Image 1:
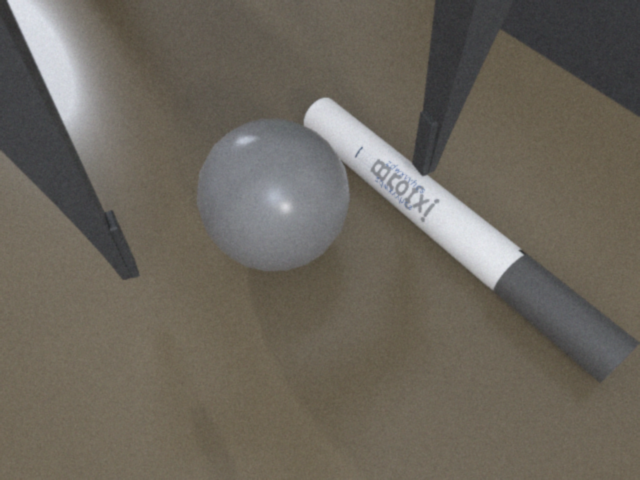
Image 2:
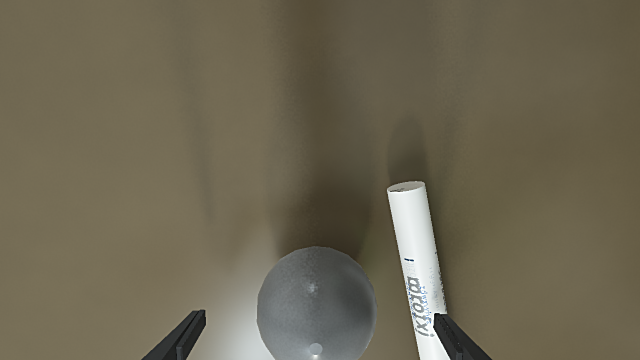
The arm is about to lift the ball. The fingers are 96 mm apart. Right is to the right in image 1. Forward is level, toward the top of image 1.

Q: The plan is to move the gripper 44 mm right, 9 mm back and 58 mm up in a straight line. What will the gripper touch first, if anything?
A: Nothing
